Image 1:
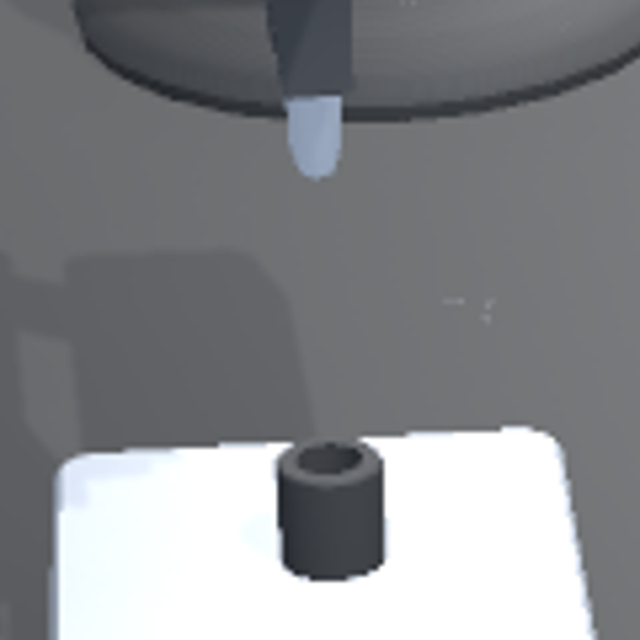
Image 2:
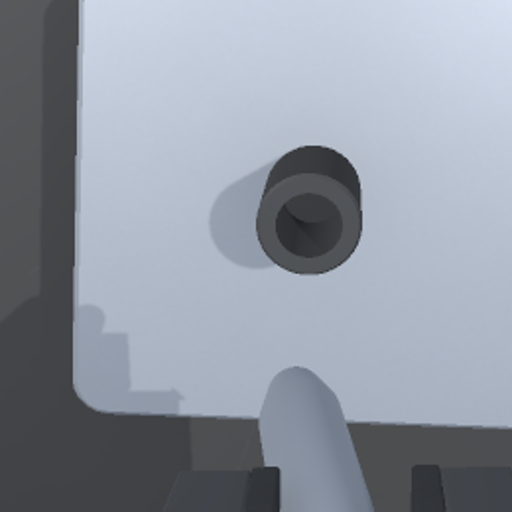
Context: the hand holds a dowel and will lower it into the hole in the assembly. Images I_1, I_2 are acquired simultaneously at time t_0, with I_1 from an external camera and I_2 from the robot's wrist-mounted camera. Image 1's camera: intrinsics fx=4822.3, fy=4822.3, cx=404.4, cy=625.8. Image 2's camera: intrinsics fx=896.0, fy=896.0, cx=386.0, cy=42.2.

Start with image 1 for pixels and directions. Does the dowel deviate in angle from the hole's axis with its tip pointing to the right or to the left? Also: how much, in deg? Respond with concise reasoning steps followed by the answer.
Tip at [317, 167]
10 mm back along its center line: [313, 100]
If it were straight, that would be at [313, 93]
The difference has a component of 0.4 px to the left
At about 8.09 px/mm, that's 0.4 / 8.09 = 0.0 mm
Its tail end leans asin(0.0 / 10) = 0° that way
=> 0°

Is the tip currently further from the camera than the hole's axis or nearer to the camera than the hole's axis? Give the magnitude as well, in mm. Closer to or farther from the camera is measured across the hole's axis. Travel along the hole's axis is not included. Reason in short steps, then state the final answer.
Image 1: tip at [317, 167], hole at [328, 459]
Image 2: tip at [294, 391], hole at [309, 225]
Let g be the gap along the axis, d the offset away from image 1's camera, and s the offset to the right in image 1
s ≈ 0.3 mm
In image 1 it looks 36.4 mm out along the axis: 0.89 g + 0.46 d = 36.4
In image 2 it looks 0.4 mm across the axis (right is positive): -1.0 d - 0.04 s = 0.4
Solving: g = 41.1 mm, d = -0.4 mm
=> 0.4 mm nearer

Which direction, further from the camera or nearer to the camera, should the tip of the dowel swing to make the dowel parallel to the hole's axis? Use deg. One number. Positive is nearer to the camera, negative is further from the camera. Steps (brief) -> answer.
Tip at [317, 167]
10 mm back along its center line: [313, 100]
If it were straight, that would be at [313, 93]
The difference has a component of 5.9 px nearer to the camera
At about 3.15 px/mm, that's 5.9 / 3.15 = 1.9 mm
Its tail end leans asin(1.9 / 10) = 11° that way, so its tip points further from the camera
=> 11
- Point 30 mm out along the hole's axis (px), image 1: [318, 247]
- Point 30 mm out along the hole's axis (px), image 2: [296, 333]
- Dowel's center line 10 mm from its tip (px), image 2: [311, 463]
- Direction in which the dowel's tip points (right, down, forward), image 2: [-0.23, -0.17, 0.96]
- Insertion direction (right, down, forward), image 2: [-0.04, -0.15, 0.99]
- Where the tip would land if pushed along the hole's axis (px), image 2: [312, 223]
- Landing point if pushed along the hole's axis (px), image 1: [331, 460]
